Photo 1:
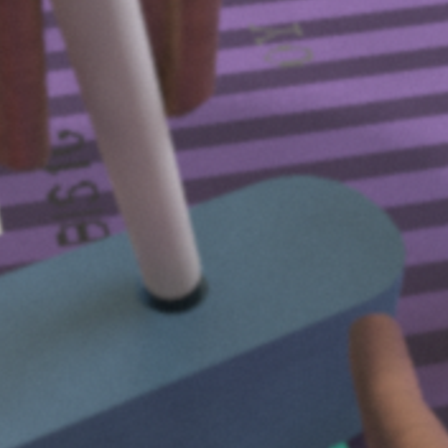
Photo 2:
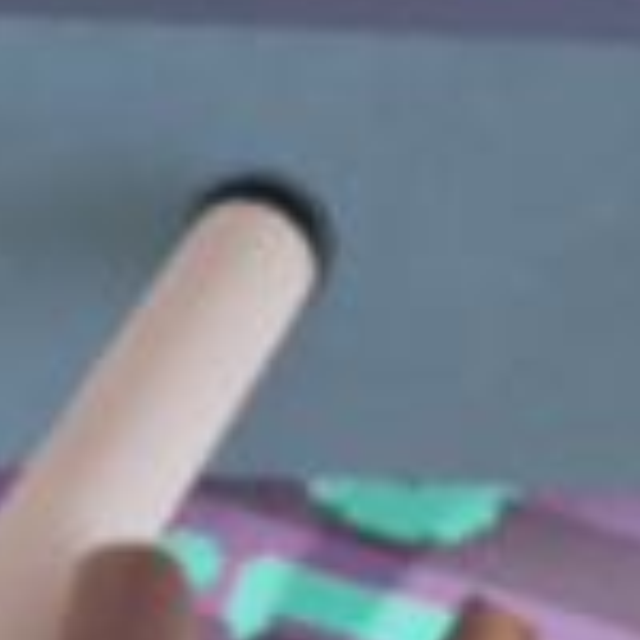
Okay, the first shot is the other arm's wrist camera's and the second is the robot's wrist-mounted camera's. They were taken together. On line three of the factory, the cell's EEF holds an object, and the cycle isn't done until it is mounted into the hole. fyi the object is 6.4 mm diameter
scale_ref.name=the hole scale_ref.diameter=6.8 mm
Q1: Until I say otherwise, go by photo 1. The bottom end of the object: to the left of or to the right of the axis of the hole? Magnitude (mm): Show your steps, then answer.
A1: Tip at (171,272), hole at (171,288)
Gap along the axis ≈ 2.5 mm
Pushed straight in, it lands at (171,288)
Its miss has a component of 0.0 px to the right
Scale that way ≈ 8.92 px/mm
Offset = 0.0 / 8.92 = 0.0 mm
Answer: 0.0 mm
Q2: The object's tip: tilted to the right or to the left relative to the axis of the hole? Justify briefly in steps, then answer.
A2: Tip at (171,272)
30 mm back along its center line: (130,128)
If it were straight, that would be at (169,42)
The difference has a component of 38.6 px to the left
At about 10.95 px/mm, that's 38.6 / 10.95 = 3.5 mm
Its back end leans asin(3.5 / 30) = 7° that way, so its tip points to the right
Answer: right
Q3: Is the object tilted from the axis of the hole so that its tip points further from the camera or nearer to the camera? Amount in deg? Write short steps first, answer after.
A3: If it were straight, the object would be seen about 46° from end-on
It's seen about 26° from end-on
Its back end leans 46 - 26 = 20° nearer to the camera, so its tip points further from the camera
Answer: 20 deg further
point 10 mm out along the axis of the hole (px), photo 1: (171,221)
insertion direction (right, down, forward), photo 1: [-0.02, 0.70, 0.71]
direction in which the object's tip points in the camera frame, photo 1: [0.09, 0.40, 0.91]
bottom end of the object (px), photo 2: (250,260)
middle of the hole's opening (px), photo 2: (252,246)
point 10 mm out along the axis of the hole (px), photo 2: (242,303)
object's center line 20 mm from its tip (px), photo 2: (107,478)
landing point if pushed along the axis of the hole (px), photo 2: (252,246)
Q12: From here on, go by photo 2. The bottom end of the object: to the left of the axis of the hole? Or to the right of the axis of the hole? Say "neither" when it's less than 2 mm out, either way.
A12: neither
